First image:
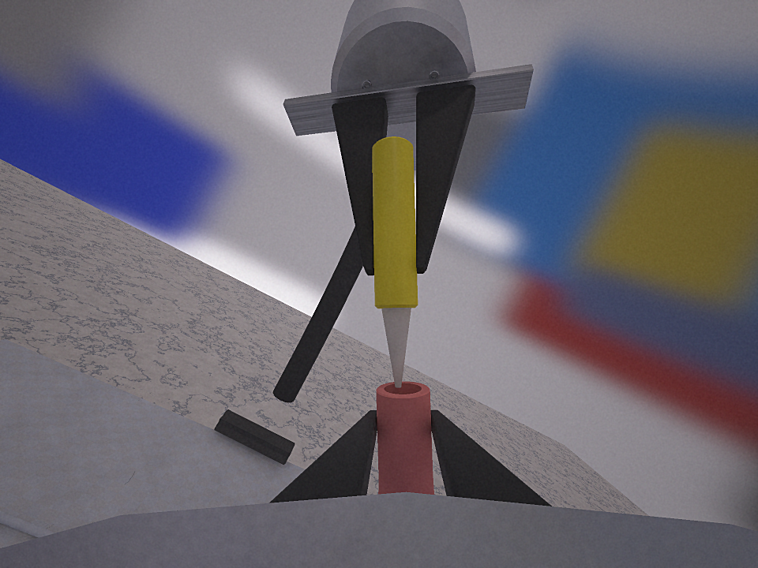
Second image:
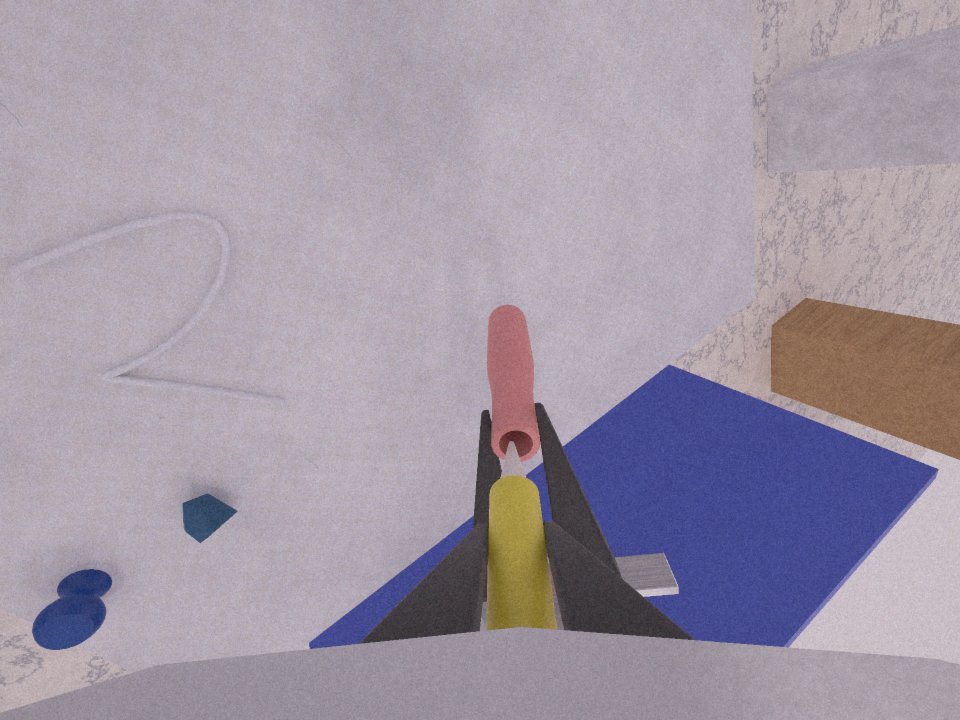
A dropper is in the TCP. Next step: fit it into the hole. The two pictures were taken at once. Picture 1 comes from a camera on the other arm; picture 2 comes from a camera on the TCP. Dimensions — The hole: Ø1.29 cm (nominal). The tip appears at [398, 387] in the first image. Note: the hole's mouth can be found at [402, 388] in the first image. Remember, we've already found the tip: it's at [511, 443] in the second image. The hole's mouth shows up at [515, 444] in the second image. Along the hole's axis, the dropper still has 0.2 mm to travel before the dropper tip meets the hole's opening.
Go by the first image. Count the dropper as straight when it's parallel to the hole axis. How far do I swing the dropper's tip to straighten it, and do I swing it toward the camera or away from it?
4.4°, away from the camera
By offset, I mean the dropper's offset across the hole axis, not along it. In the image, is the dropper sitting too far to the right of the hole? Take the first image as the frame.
No
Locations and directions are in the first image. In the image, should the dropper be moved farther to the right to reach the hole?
Yes
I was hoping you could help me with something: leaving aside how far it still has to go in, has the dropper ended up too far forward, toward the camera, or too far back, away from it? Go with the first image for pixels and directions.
back
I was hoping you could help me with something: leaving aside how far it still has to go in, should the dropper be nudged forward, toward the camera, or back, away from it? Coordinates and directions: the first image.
forward
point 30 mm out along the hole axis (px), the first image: [400, 301]
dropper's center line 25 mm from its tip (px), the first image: [396, 314]
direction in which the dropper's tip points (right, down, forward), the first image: [0.02, 0.99, -0.11]
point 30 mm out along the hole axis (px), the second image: [520, 505]
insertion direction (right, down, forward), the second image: [0.03, -0.45, 0.89]
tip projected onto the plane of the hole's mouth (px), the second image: [511, 443]
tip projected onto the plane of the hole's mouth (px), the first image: [398, 387]
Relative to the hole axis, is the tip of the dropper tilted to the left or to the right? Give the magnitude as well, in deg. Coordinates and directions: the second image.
0.0 degrees
